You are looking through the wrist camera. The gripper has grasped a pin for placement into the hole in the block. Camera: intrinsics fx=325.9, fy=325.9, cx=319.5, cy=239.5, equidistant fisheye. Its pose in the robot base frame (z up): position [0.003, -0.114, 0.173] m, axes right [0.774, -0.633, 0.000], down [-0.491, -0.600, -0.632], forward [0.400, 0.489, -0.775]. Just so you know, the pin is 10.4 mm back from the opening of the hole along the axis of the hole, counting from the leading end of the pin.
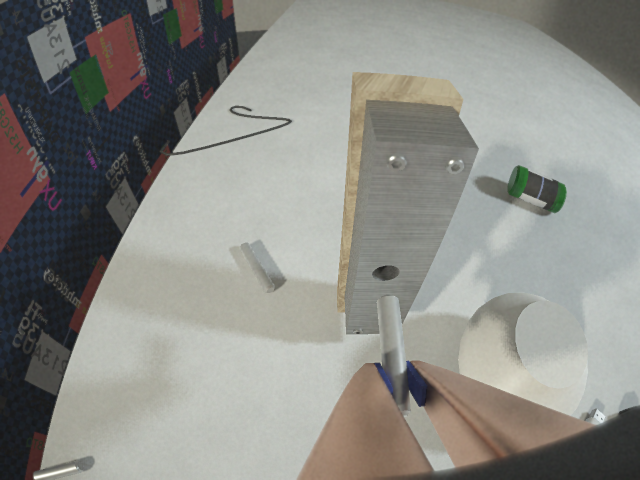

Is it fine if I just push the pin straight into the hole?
Yes. It's lined up and straight, so guide it straight in.
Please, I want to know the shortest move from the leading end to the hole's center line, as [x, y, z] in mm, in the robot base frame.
[0.5, -0.4, -0.4]
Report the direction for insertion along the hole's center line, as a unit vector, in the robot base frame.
[0.64, 0.77, 0.00]
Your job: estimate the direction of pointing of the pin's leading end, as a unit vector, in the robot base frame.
[0.64, 0.77, 0.00]
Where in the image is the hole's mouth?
(385, 273)
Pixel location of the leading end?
(387, 298)
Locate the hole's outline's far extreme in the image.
(386, 280)
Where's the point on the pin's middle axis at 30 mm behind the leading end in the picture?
(395, 383)
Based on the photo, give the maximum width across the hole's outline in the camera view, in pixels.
28 px
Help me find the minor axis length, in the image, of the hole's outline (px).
15 px
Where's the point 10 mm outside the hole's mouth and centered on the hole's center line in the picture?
(389, 297)
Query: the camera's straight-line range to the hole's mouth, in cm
11.8 cm
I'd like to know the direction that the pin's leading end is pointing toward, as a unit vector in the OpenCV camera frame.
[0.01, -0.77, 0.63]
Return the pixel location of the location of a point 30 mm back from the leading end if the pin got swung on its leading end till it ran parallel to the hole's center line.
(396, 383)
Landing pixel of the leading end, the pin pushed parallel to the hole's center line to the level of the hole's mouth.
(384, 272)
